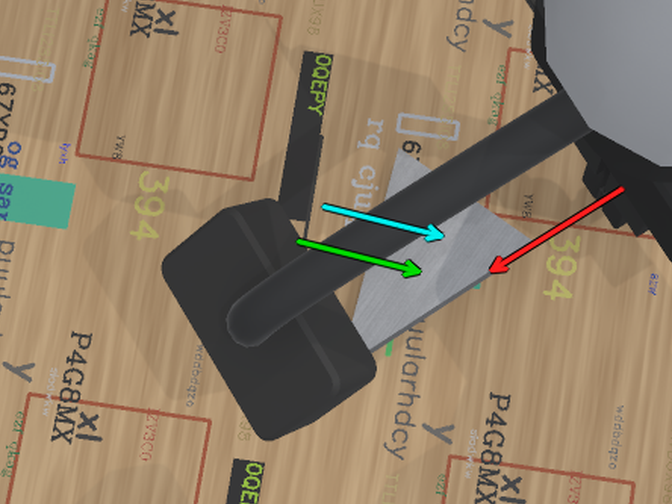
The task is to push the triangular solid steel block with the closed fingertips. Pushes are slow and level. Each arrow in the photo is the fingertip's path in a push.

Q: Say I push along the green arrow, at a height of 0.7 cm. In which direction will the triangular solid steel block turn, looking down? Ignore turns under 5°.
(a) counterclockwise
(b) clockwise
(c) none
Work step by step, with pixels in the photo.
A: The push goes from [298, 241] to [418, 271].
In the photo, it goes mostly right.
The center of mass is at [424, 255].
The push's line passes below the center of mass.
Pushing right, below the center of mass, turns it counterclockwise.
Answer: a
